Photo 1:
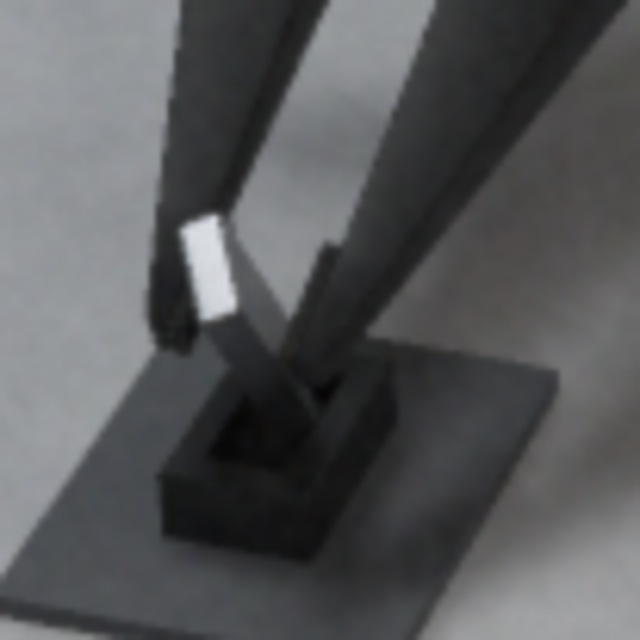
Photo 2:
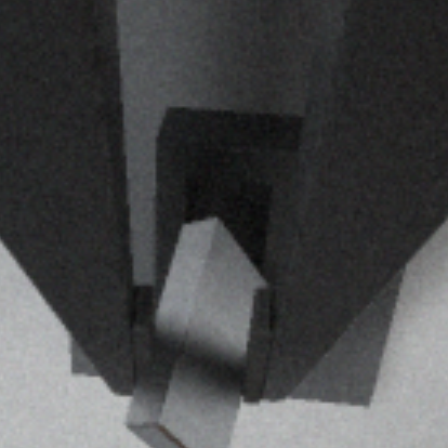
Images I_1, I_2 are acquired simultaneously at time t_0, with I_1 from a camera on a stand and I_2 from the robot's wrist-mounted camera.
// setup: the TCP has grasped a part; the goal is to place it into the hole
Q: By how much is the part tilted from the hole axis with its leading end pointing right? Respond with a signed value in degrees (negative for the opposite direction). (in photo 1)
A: 16
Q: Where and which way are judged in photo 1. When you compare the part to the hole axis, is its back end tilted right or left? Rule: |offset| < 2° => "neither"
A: left
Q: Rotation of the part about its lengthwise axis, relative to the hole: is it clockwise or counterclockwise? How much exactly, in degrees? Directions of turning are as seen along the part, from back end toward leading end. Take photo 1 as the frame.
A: counterclockwise, 29°
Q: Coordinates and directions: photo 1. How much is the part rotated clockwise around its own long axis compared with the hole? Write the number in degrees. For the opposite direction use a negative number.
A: -29
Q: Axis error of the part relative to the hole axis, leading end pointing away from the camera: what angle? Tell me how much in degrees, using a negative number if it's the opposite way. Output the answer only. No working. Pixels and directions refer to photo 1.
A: 21
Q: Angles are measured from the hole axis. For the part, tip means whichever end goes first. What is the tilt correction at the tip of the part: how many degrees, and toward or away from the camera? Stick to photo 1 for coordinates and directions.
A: 21° toward the camera
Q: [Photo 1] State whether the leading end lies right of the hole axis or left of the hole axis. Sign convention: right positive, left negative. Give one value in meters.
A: 0.0018
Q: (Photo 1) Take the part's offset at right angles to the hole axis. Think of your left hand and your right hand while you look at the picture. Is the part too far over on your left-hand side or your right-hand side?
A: It's too far over on the right-hand side.
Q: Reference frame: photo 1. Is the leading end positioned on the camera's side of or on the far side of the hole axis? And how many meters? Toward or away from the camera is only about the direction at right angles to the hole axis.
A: far side, 0.0015 m
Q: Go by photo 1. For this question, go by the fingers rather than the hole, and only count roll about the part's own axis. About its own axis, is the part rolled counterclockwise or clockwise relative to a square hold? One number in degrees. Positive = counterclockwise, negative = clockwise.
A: 32
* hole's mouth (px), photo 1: (276, 414)
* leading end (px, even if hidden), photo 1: (288, 384)
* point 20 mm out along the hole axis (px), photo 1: (264, 280)
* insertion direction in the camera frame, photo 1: [0.00, 0.84, 0.54]
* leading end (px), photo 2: (229, 255)
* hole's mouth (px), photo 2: (224, 256)
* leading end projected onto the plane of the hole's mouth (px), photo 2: (232, 242)
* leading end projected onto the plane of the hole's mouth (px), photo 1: (290, 405)
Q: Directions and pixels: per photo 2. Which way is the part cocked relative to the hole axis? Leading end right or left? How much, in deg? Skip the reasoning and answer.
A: right, 3°
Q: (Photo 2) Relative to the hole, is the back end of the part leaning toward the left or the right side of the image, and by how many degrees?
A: Toward the left side, 3 degrees
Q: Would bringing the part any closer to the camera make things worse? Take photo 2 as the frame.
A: Yes
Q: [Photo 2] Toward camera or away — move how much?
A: 2.2 mm away from the camera.
